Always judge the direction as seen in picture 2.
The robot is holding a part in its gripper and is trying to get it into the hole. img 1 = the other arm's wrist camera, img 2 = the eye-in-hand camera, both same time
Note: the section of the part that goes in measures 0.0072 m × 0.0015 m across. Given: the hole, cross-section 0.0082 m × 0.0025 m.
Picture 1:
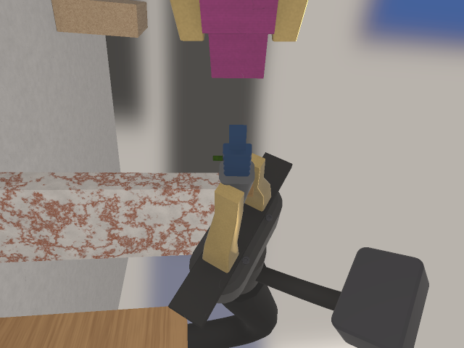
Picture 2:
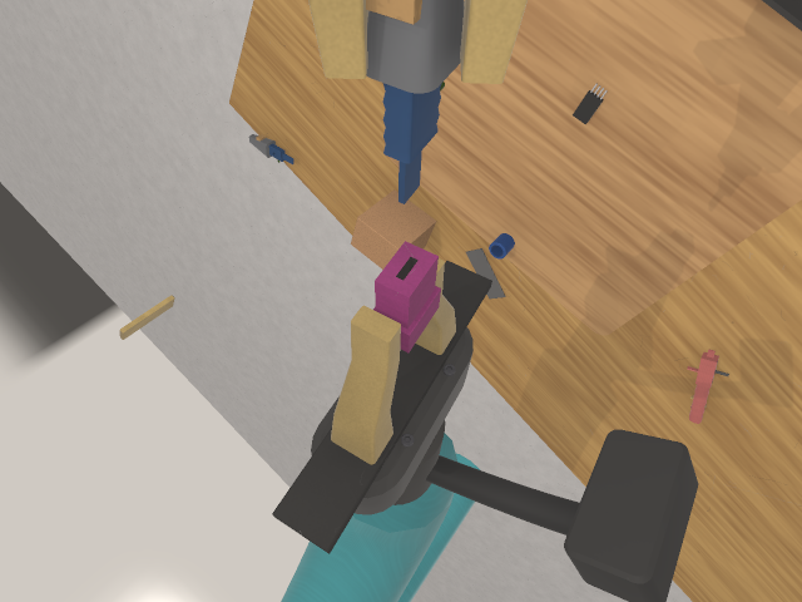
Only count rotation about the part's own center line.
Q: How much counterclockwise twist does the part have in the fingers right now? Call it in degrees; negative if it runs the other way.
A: -28
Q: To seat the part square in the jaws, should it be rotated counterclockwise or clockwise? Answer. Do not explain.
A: Counterclockwise
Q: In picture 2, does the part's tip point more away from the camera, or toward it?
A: Away
